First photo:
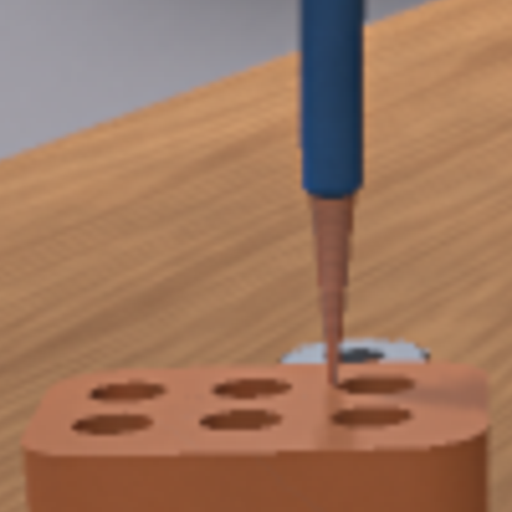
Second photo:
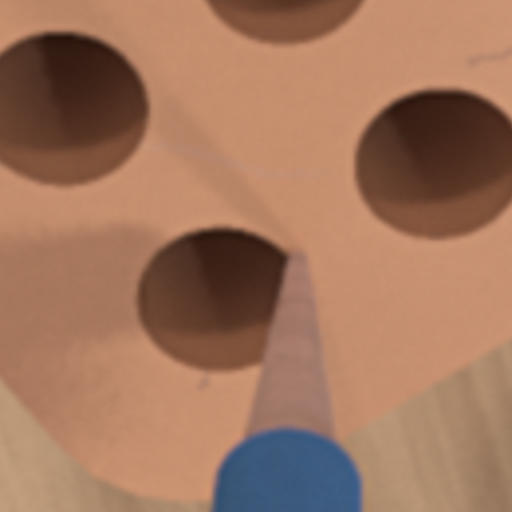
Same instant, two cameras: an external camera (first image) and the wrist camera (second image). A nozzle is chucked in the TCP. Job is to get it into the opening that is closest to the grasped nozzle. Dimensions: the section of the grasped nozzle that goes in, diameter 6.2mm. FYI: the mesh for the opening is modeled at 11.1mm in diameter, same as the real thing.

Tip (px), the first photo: (332, 384)
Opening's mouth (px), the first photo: (376, 385)
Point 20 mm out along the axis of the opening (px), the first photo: (372, 233)
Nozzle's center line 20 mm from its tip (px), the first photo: (332, 234)
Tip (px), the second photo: (298, 259)
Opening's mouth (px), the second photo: (220, 300)
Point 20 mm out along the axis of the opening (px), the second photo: (220, 478)
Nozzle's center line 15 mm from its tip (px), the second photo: (293, 383)
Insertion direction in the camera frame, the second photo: [-0.02, -0.41, 0.91]
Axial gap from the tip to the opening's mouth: 0.2 mm
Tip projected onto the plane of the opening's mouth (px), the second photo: (298, 257)
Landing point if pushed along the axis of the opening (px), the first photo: (333, 385)
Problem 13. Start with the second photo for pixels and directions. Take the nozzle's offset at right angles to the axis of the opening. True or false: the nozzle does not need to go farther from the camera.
False
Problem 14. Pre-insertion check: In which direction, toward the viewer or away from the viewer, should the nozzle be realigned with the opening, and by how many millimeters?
Away from the viewer, 3.1 mm
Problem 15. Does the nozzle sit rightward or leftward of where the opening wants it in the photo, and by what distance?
Rightward, 5.1 mm
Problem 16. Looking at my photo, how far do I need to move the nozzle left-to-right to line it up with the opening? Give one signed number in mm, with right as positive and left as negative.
-5.1 mm
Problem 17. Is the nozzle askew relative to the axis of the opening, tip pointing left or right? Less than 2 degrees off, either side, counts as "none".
Right
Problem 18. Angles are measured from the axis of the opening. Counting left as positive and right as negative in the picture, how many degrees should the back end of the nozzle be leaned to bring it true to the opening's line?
-3°
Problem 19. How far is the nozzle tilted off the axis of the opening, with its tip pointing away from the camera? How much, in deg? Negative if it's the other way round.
1
